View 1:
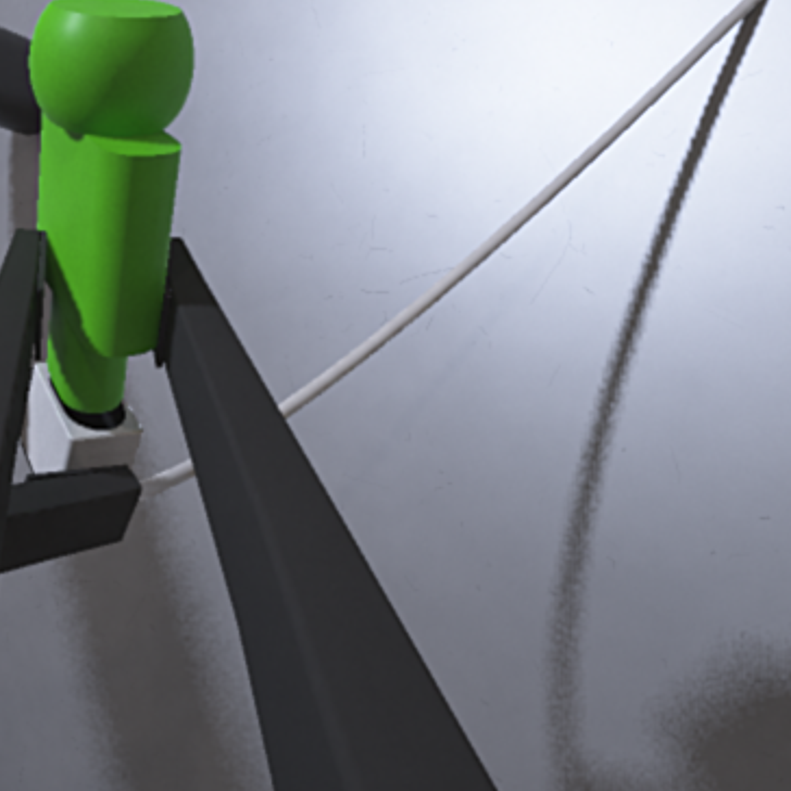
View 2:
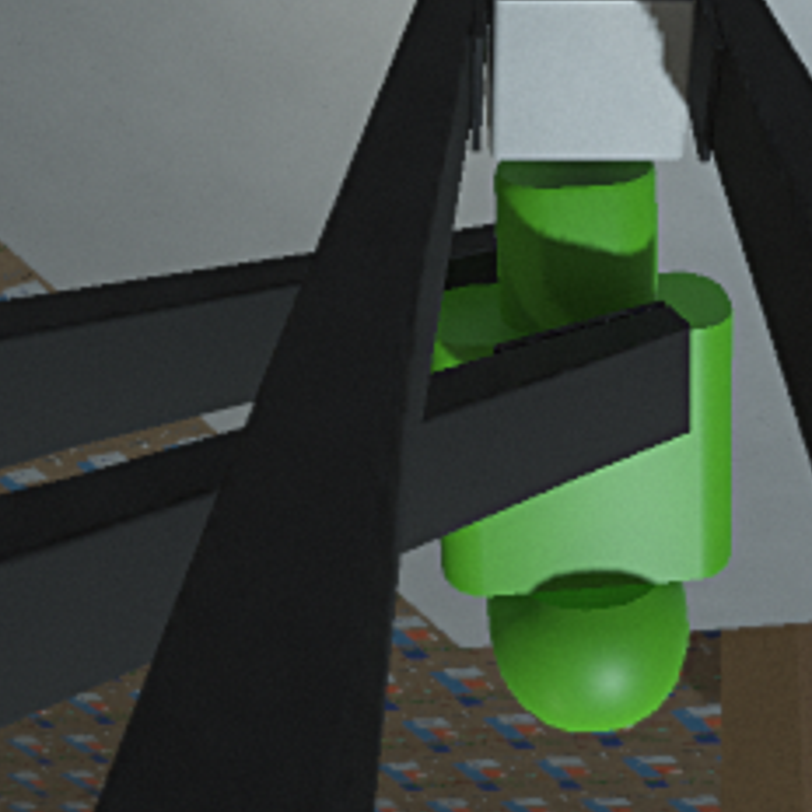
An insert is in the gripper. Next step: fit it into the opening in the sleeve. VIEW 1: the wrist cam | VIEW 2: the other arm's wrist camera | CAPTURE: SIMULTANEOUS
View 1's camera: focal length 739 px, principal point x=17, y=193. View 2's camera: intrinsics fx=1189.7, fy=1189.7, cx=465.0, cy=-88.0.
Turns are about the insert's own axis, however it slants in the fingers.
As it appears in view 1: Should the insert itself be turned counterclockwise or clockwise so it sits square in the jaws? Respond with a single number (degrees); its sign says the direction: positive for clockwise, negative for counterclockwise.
18
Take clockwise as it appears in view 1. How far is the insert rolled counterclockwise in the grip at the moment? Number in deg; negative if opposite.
18
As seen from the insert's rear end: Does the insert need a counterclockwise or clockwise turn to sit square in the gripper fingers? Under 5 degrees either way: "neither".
Clockwise
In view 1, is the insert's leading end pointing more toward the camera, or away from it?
Away
